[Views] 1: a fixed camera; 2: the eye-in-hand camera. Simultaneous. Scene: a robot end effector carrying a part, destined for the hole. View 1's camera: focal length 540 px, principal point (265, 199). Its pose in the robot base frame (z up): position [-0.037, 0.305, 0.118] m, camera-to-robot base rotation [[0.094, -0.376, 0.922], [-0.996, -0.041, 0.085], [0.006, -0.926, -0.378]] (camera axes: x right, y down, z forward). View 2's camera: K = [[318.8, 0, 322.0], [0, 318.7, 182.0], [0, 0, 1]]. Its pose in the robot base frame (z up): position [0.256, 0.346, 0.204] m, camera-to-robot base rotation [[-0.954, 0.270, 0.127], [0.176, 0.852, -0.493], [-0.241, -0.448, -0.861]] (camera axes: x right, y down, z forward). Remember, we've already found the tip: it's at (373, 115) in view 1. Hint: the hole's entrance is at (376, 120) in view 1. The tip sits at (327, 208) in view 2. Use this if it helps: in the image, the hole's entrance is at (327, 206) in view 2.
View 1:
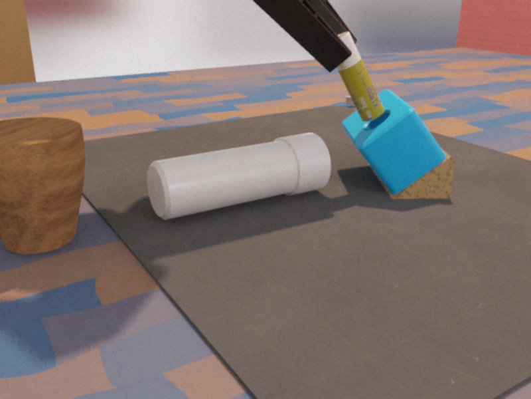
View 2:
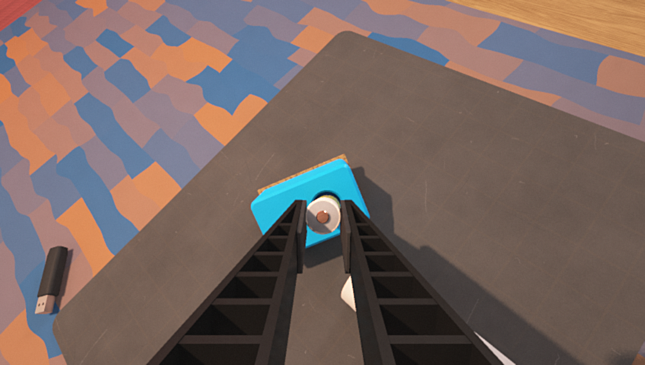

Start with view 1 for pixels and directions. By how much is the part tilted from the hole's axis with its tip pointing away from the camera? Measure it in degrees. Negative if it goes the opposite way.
0
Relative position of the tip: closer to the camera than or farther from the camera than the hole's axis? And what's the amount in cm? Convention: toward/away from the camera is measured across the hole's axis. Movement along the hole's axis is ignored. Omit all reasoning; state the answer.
0.00 cm
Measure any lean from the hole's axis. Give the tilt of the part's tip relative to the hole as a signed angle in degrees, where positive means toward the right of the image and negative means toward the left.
-10°
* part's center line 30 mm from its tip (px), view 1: (352, 70)
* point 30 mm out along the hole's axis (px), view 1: (347, 79)
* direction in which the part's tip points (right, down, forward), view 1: [0.47, 0.80, 0.36]
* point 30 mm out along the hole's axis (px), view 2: (328, 220)
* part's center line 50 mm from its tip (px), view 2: (322, 216)
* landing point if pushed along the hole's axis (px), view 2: (327, 206)
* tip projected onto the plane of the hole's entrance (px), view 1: (376, 120)
